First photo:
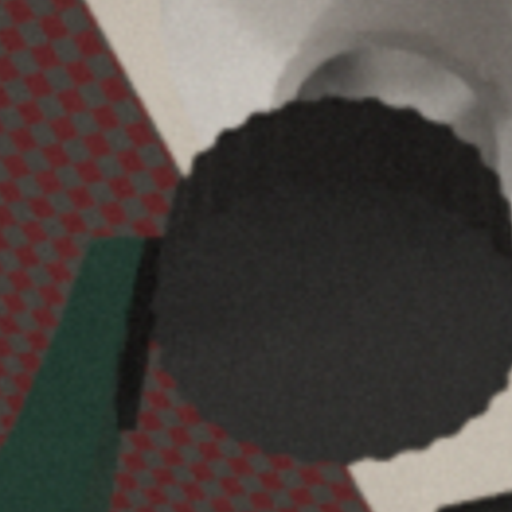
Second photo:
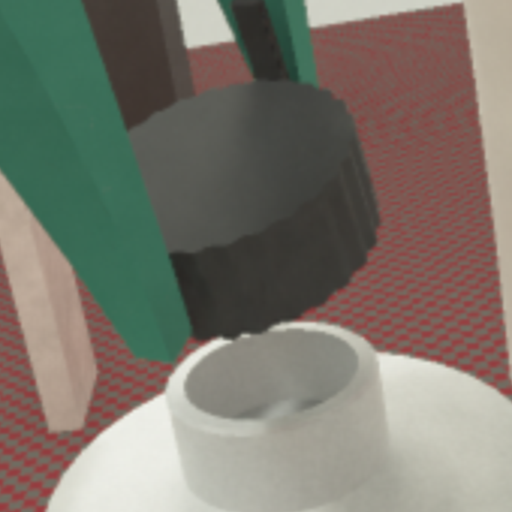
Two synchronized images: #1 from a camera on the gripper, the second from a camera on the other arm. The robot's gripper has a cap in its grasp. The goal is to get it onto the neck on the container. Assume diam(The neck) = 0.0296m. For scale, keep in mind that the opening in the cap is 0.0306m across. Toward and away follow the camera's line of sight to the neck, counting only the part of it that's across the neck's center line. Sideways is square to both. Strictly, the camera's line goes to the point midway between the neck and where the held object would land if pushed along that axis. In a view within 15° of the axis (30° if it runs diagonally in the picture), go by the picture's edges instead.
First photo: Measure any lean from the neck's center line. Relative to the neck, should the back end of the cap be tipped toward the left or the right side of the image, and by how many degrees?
Toward the left side, 16 degrees
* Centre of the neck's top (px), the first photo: (392, 141)
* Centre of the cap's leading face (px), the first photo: (340, 240)
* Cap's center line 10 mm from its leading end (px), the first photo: (339, 304)
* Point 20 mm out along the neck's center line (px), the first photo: (337, 246)
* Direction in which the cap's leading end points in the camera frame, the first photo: [0.01, -0.52, 0.85]
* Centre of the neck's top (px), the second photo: (270, 371)
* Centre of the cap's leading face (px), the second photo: (248, 243)
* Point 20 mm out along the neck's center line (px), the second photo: (245, 238)
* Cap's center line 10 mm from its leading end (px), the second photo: (225, 183)
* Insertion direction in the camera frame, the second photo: [0.17, 0.93, 0.33]
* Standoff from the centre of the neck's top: 19.3 mm
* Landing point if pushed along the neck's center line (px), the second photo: (272, 371)
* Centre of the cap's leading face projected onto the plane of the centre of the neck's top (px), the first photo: (394, 139)
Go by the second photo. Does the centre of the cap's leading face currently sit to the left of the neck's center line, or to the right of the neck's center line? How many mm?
Right, 0.2 mm
